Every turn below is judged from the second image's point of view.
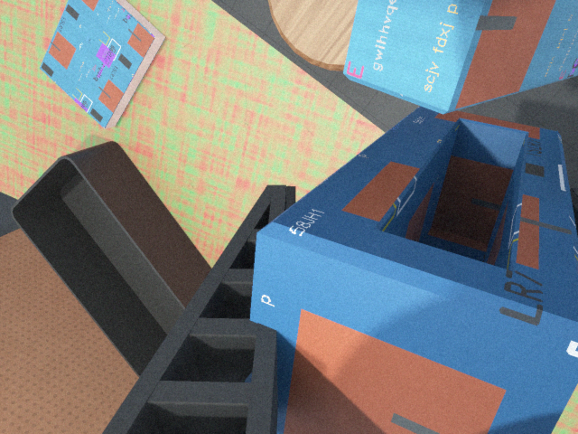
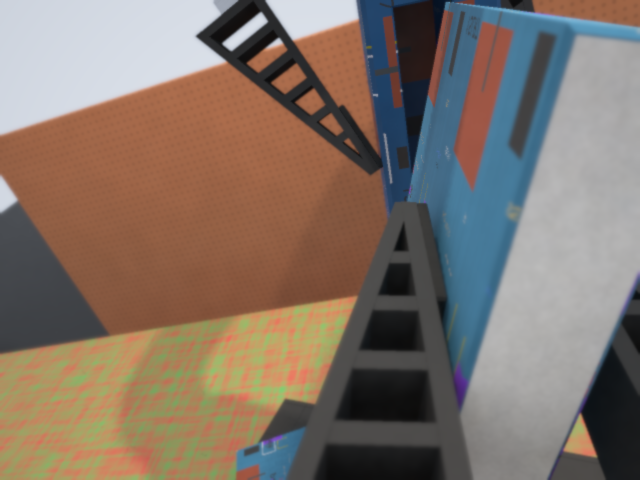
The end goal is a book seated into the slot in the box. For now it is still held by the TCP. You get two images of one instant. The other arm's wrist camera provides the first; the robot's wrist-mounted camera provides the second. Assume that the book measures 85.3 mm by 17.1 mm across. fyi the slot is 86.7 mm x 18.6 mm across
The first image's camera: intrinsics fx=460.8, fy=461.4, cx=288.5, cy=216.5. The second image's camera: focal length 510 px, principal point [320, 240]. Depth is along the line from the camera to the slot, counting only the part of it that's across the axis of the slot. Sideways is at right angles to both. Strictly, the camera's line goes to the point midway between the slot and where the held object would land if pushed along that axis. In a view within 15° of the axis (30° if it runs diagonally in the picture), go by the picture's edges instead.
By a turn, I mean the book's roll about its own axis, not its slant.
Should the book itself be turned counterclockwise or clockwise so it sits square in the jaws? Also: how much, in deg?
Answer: counterclockwise, 6°
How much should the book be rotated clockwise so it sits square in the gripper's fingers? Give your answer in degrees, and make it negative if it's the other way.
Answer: -6
